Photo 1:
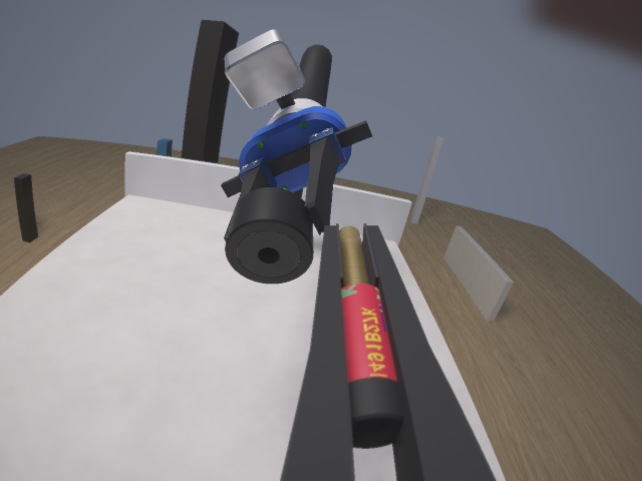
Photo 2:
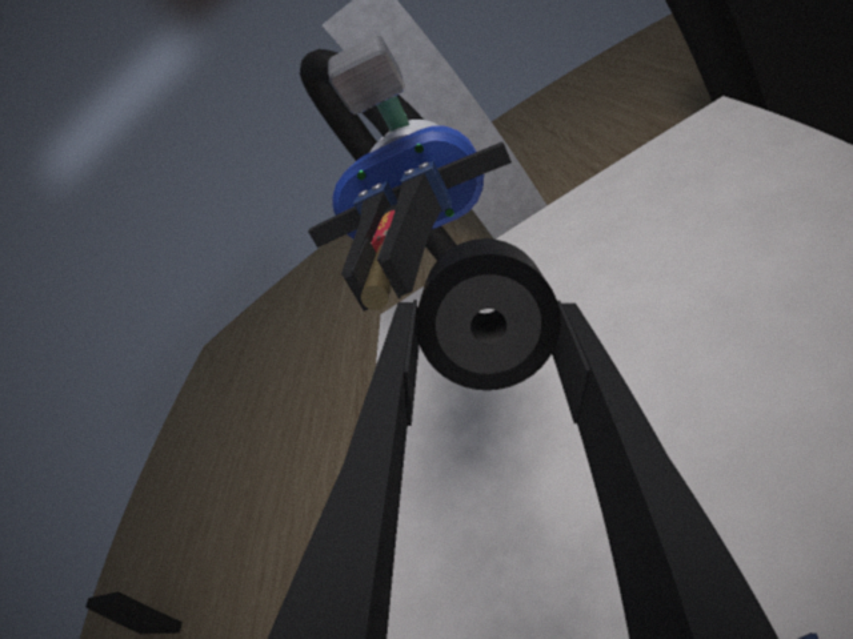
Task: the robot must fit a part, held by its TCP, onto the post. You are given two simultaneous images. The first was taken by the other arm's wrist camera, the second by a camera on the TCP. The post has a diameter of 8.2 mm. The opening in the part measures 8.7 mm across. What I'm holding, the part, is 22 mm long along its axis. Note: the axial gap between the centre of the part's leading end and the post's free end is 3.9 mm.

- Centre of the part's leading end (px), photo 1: (268, 255)
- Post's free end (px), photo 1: (348, 235)
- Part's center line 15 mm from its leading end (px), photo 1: (271, 231)
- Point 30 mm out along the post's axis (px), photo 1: (343, 201)
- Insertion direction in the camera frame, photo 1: [0.00, 0.51, -0.86]
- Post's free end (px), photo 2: (374, 298)
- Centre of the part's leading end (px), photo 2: (484, 298)
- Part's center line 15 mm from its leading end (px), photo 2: (487, 316)
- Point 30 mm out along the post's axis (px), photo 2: (357, 356)
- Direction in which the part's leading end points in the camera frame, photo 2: [0.08, -0.34, 0.94]
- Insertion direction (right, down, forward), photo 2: [0.04, -0.51, 0.86]
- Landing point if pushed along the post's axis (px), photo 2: (483, 292)
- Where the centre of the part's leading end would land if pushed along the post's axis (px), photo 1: (267, 261)

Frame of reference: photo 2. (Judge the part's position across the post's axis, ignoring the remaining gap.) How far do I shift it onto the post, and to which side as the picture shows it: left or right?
31.8 mm to the left

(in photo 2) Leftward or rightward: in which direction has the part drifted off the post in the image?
Rightward

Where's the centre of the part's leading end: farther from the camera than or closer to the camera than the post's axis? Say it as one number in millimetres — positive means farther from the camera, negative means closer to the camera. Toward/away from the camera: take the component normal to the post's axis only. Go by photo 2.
-4.7

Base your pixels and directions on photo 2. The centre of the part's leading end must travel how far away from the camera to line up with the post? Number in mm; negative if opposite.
4.7

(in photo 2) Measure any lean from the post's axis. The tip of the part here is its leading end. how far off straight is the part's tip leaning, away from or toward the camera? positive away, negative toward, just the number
+10°

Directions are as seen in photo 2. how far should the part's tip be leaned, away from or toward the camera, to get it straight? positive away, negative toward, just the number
-10°

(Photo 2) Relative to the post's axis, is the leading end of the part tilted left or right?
Right

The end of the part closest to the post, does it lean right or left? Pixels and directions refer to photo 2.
It leans right.

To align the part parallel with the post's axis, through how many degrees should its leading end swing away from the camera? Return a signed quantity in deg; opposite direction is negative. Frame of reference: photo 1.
-10

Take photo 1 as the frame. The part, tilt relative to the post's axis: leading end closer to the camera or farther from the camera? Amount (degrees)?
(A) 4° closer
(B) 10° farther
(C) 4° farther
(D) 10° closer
B
